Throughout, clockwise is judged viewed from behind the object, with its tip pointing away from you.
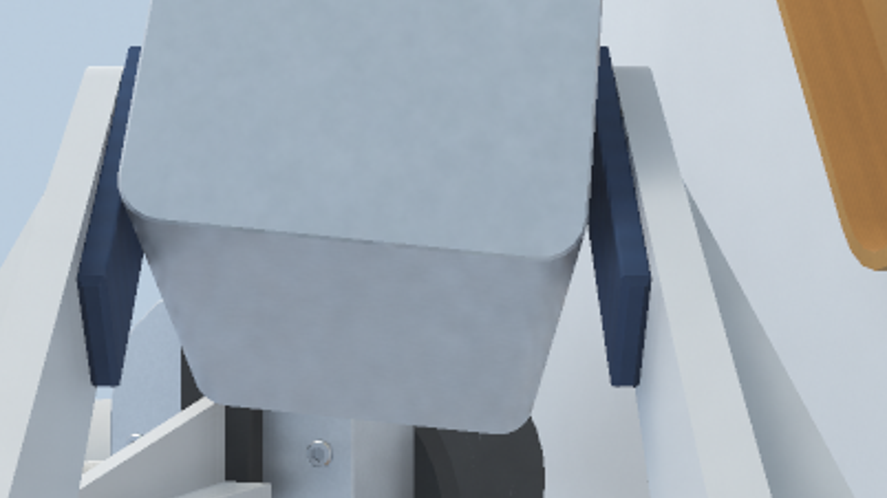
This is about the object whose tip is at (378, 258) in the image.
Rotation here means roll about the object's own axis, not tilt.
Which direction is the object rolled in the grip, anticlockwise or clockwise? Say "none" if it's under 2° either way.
clockwise

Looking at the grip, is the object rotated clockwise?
yes
